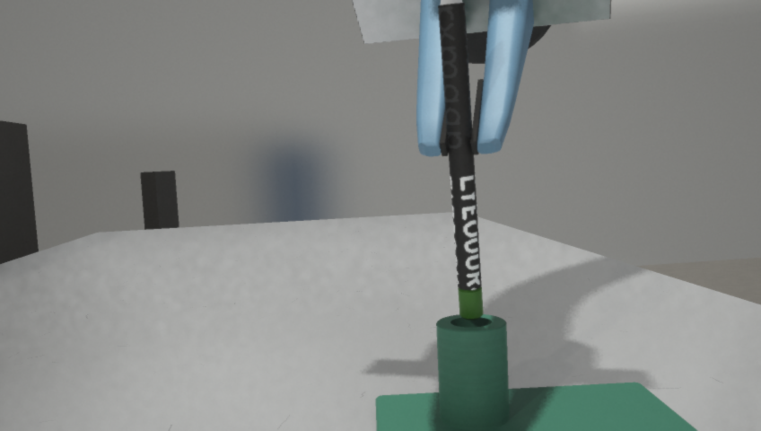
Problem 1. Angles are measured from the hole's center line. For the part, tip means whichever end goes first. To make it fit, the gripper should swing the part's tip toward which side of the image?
Left
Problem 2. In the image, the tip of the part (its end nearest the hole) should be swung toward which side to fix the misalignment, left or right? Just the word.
left
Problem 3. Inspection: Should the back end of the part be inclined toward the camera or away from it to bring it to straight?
The back end should be inclined 10° away from the camera.
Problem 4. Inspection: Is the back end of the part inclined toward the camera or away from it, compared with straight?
The back end is inclined 10° toward the camera.
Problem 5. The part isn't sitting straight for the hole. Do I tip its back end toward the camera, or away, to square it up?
Away
